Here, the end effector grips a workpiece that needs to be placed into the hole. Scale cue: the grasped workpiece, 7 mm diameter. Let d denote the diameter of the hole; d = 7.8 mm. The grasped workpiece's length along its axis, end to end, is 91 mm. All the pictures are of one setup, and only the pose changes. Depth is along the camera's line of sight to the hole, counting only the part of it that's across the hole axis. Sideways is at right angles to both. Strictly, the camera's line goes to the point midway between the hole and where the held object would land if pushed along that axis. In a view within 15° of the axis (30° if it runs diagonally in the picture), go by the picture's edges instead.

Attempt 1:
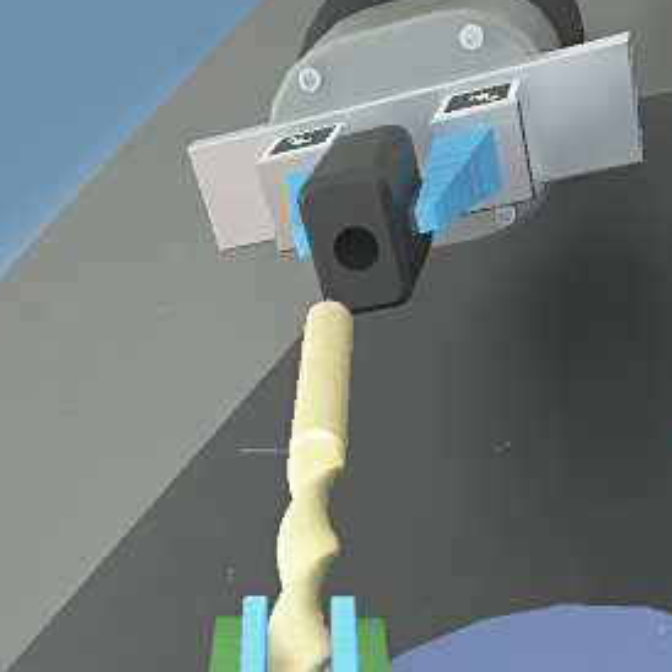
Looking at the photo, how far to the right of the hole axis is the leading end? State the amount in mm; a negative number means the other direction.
1.5

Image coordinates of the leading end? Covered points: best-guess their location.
[329, 321]

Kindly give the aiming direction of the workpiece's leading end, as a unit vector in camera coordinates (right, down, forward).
[0.06, -0.60, 0.80]

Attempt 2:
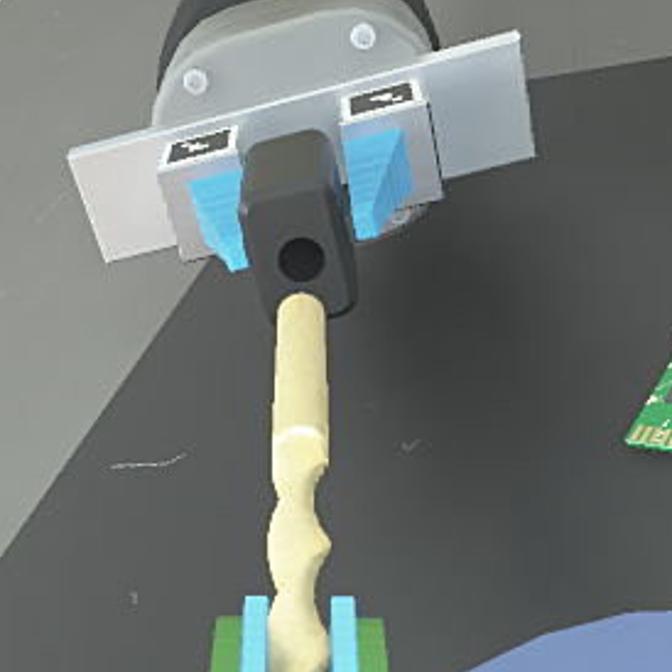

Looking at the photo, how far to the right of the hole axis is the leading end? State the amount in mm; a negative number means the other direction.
0.0

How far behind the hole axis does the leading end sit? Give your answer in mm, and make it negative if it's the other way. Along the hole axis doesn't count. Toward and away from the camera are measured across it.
0.0

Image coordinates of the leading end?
[301, 313]

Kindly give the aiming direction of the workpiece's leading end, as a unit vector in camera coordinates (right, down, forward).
[0.01, -0.61, 0.79]

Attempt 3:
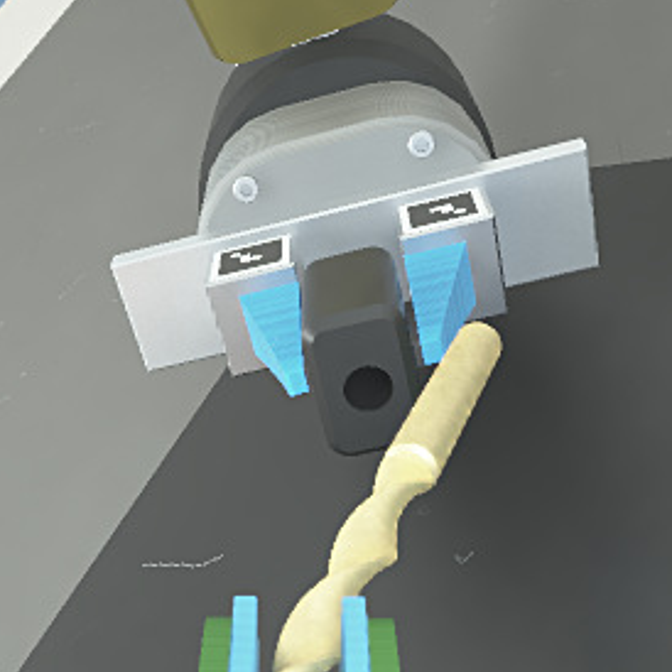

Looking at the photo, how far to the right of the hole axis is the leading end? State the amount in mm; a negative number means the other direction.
17.7

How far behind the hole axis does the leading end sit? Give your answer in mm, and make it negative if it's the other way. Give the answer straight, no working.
-4.9

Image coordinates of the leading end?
[478, 343]

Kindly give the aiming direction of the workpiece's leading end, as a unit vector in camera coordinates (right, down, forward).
[0.33, -0.55, 0.77]

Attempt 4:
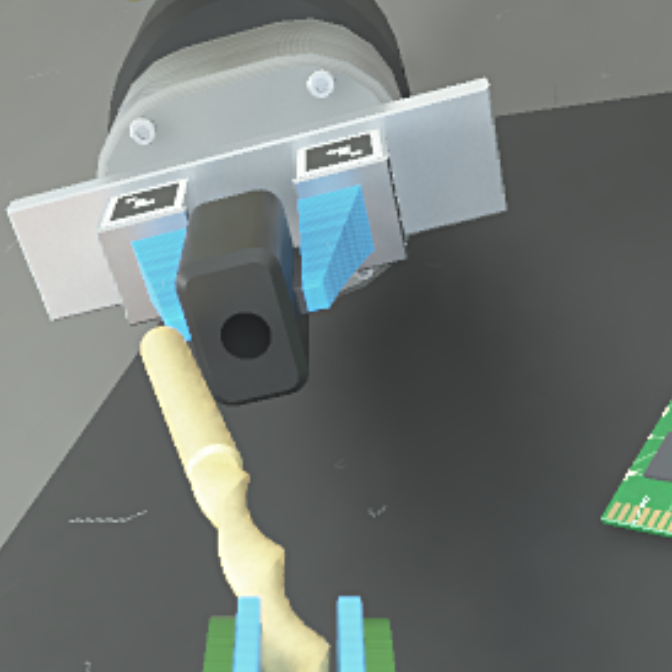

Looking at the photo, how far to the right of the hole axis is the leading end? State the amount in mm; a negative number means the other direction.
-12.1

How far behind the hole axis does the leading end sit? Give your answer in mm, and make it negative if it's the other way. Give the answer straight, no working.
3.3

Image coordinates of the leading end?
[162, 346]

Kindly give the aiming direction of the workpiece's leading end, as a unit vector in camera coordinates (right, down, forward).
[-0.25, -0.55, 0.80]

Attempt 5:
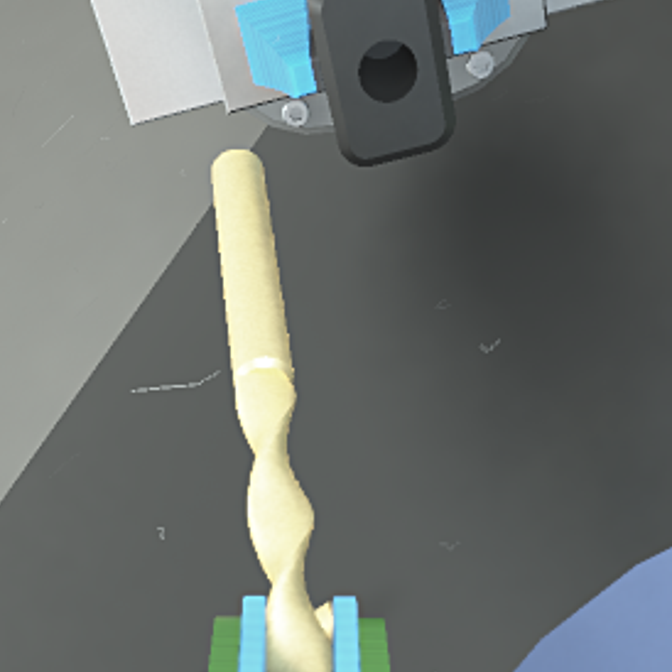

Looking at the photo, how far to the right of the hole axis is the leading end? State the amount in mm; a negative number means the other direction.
-20.3

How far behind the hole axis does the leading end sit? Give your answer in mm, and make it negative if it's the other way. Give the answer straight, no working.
11.5

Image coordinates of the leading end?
[237, 168]

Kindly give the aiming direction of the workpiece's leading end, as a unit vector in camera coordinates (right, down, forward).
[-0.10, -0.82, 0.56]

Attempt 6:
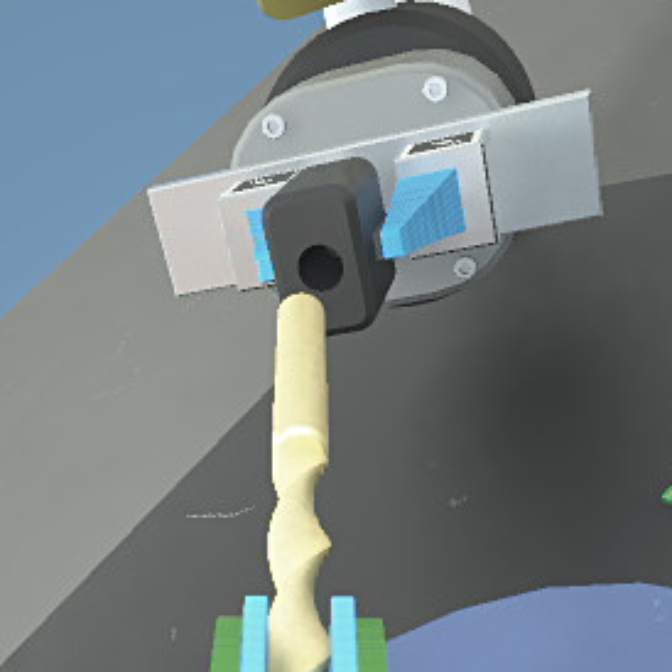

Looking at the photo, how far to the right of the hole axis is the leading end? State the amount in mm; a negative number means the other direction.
1.0

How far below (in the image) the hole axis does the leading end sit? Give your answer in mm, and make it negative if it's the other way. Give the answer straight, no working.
1.4

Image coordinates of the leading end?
[301, 313]

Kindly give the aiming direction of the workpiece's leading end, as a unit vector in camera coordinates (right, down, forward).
[0.01, -0.61, 0.79]

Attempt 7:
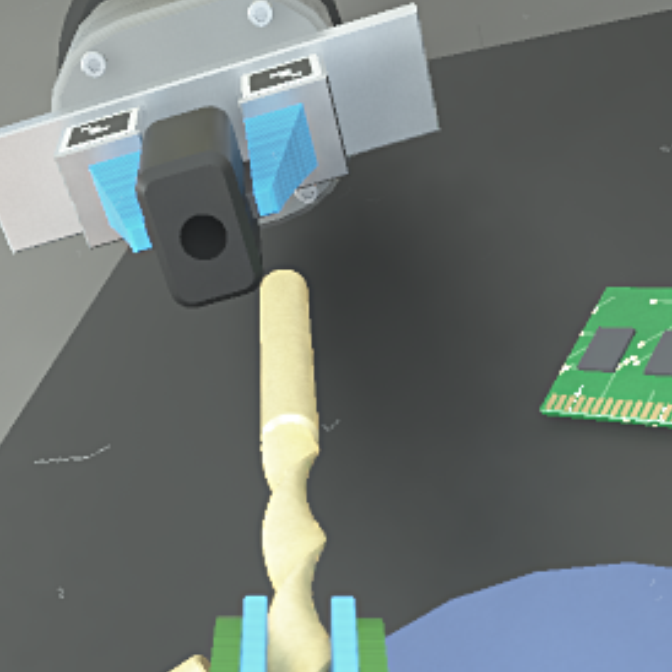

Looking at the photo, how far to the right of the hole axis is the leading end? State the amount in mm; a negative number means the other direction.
12.1

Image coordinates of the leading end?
[283, 289]

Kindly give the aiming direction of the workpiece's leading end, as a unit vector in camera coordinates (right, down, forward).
[-0.02, -0.65, 0.76]

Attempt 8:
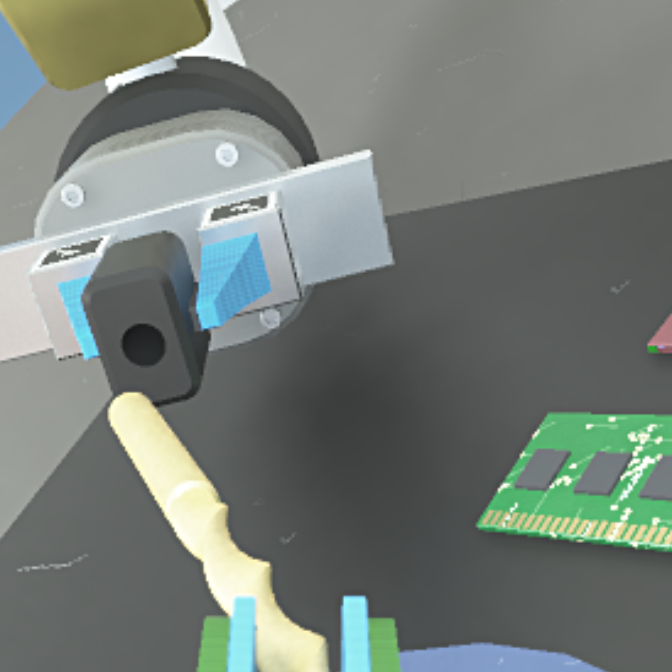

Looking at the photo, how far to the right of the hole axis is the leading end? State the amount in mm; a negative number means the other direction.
1.6

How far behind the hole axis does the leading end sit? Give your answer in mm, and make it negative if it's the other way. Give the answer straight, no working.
1.4

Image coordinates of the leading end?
[130, 412]

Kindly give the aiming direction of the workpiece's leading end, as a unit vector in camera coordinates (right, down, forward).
[-0.31, -0.43, 0.85]
